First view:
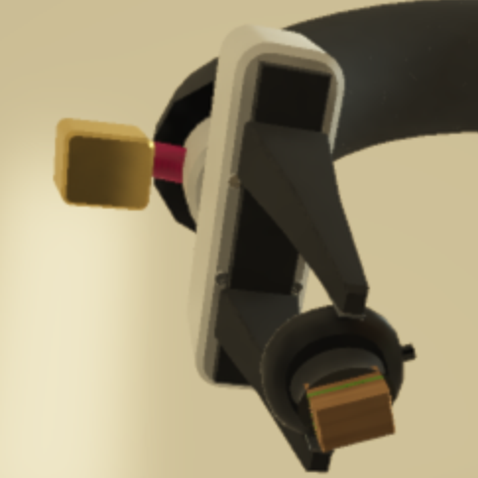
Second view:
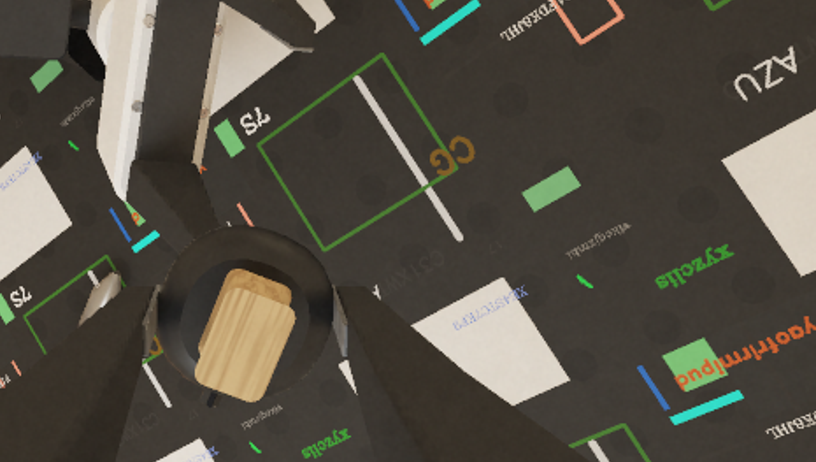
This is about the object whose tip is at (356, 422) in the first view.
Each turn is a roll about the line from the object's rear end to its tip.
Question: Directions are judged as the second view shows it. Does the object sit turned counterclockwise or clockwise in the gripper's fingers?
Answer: Clockwise
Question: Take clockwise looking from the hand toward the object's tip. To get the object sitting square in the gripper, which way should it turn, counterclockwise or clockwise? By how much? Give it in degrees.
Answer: Counterclockwise, 22°
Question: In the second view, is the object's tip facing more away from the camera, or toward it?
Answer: Away
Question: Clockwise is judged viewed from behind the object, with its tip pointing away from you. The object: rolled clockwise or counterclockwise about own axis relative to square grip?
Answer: Clockwise
